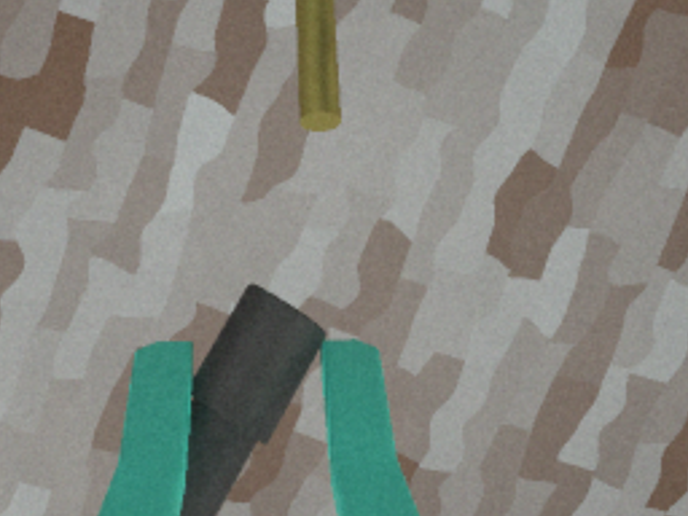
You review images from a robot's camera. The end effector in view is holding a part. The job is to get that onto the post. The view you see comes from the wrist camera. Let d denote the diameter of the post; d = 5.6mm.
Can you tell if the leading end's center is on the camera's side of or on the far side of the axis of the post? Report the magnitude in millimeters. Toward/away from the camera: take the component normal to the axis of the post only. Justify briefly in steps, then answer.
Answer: Leading end at [288, 307], post at [320, 122]
Gap along the axis ≈ 27.4 mm
Pushed straight on, it lands at [283, 88]
Its miss has a component of 35.0 px towards the camera
Scale that way ≈ 3.71 px/mm
Offset = 35.0 / 3.71 = 9.4 mm
Answer: camera's side, 9.4 mm
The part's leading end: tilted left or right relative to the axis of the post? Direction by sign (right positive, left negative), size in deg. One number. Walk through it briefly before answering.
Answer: Leading end at [288, 307]
20 mm back along its center line: [189, 481]
If it were straight, that would be at [293, 510]
The difference has a component of 105.5 px left
At about 9.77 px/mm, that's 105.5 / 9.77 = 10.8 mm
Its tail end leans asin(10.8 / 20) = 33° that way, so its leading end points right
Answer: 33
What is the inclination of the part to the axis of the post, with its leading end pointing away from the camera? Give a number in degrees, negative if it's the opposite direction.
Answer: -13
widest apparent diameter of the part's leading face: 93 px
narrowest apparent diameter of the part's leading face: 8 px
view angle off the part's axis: 85 degrees
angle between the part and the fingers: 57 degrees
